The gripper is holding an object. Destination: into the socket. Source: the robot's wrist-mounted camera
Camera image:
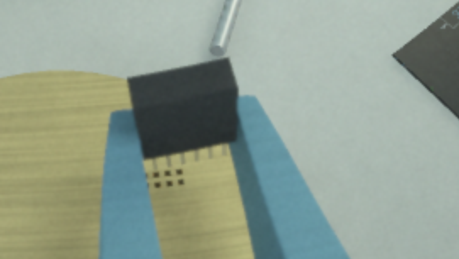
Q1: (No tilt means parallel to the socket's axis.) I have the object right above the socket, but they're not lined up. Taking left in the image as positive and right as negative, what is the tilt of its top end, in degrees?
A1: 8°
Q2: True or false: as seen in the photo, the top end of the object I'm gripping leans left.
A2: True
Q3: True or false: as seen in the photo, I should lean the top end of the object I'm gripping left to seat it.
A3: False
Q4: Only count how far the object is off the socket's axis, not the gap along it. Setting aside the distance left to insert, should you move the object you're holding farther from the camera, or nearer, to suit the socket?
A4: Farther
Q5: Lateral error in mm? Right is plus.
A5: 6.2 mm
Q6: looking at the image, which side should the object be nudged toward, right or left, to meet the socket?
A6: left
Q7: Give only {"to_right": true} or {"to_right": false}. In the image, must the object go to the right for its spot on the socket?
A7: {"to_right": false}
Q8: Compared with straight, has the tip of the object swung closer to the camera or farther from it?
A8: farther
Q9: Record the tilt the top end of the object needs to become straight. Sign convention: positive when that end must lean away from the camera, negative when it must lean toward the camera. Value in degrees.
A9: 3°
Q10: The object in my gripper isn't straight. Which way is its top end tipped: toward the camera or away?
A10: Toward the camera.
